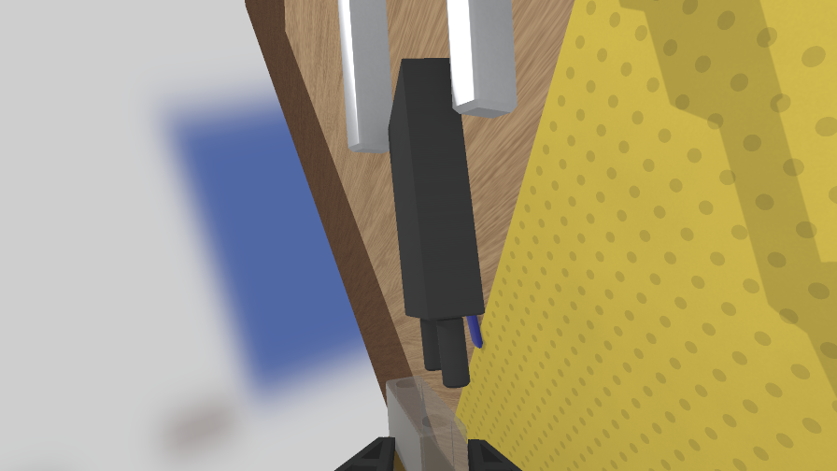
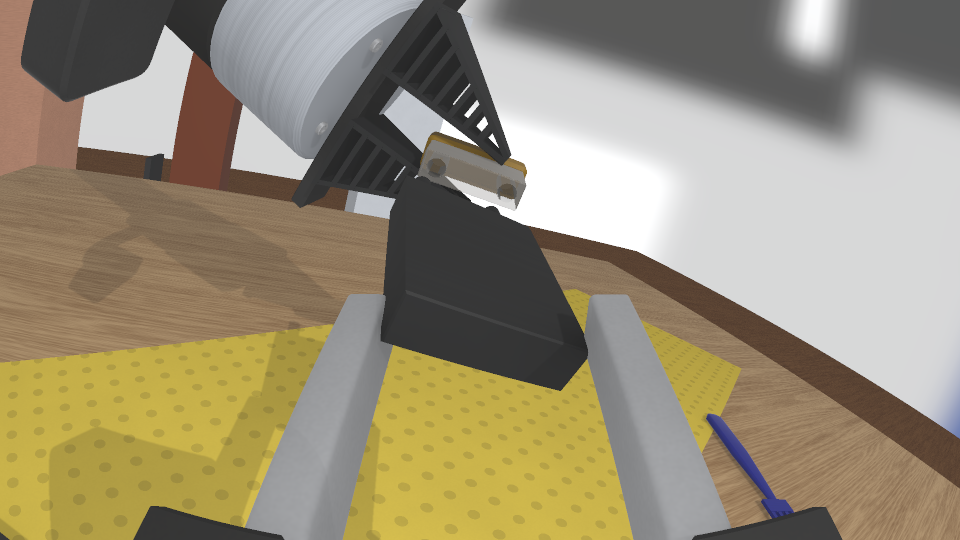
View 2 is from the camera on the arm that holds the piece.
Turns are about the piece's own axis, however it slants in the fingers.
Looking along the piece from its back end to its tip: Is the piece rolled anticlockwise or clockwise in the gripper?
clockwise
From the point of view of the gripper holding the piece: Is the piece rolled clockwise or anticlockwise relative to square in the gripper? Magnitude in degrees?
clockwise, 28°
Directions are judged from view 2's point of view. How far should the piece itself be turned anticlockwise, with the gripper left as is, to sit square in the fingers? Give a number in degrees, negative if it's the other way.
28
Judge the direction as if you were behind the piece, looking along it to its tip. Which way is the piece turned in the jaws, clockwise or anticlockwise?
clockwise
